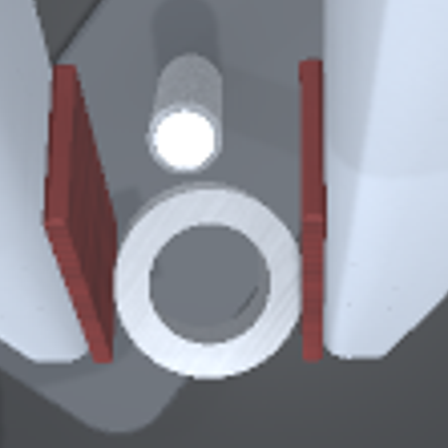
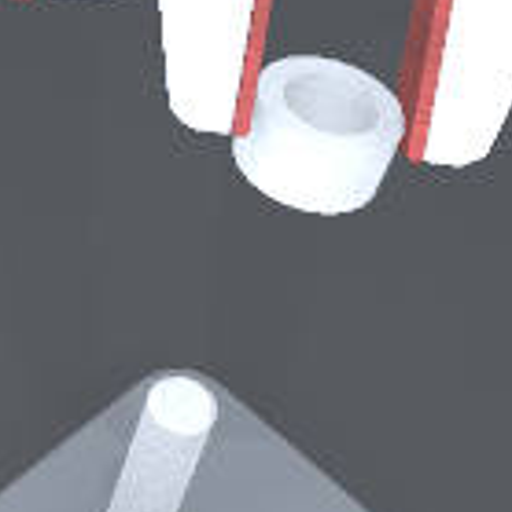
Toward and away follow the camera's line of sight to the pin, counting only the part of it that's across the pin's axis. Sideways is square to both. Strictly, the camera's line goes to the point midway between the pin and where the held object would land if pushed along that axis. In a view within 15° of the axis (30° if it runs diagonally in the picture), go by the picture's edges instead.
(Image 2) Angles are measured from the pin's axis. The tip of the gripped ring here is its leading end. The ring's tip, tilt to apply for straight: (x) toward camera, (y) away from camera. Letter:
y
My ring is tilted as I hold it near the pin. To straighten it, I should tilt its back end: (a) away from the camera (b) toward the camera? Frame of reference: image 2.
b
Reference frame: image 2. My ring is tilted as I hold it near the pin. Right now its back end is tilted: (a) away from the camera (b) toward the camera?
a
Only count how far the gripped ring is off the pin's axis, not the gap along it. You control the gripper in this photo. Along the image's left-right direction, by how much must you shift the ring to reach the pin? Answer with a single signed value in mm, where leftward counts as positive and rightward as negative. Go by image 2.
+3.5 mm
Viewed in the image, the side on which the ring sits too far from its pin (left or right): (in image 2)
Right
